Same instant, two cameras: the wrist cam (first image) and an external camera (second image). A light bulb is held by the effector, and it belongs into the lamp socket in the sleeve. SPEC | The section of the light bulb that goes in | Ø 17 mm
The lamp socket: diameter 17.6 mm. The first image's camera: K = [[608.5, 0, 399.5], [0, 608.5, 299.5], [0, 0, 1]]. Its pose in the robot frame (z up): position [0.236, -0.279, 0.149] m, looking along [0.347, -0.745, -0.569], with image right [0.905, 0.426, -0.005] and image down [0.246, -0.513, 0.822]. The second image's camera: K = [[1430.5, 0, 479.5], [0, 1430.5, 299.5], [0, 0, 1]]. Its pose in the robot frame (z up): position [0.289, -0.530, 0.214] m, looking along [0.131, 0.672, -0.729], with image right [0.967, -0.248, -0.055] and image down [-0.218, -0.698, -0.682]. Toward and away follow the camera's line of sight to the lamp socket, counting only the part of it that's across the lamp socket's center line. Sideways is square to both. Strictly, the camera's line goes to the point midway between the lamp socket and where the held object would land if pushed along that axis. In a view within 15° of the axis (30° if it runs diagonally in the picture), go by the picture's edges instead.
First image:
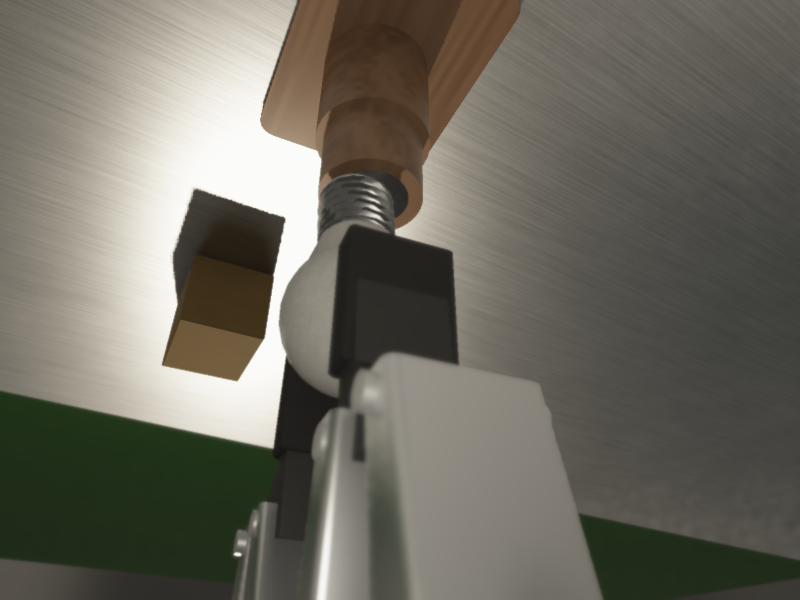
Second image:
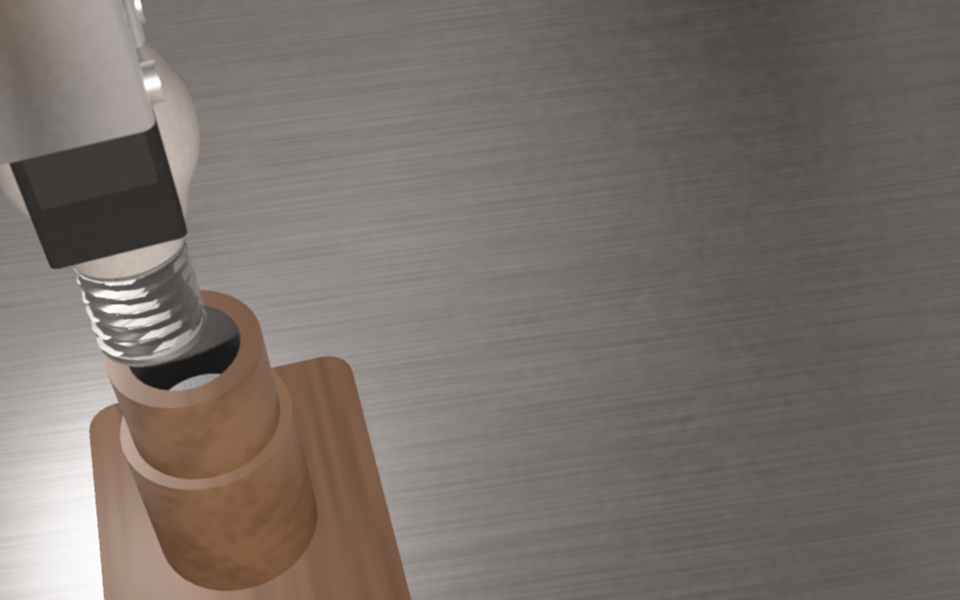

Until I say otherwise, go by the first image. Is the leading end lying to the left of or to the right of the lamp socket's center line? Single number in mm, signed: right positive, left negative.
-3.3

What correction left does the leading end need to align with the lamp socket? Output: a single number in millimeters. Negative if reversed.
-3.3

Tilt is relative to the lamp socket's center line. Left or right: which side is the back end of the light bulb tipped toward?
Right

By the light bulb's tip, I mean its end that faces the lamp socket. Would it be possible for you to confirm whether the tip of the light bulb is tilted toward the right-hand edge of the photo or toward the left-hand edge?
It is tilted toward the left-hand edge.

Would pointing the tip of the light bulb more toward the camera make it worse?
No

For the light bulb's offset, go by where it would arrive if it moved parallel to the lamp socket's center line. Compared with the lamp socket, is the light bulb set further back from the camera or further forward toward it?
Further forward

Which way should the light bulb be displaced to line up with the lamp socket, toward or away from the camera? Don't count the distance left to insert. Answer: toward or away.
away
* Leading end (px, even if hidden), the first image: [355, 202]
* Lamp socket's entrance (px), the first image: [370, 198]
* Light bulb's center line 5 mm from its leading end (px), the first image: [355, 216]
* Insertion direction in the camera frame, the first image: [0.01, -0.82, 0.57]
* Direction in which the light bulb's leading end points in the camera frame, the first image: [-0.07, -0.72, 0.69]
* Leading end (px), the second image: [154, 334]
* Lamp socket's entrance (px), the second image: [183, 346]
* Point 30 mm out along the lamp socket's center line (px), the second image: [139, 205]
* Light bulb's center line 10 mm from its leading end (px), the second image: [138, 282]
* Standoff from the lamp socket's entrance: 3.5 mm
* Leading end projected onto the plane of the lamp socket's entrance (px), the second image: [159, 349]
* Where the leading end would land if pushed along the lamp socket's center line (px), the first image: [356, 191]
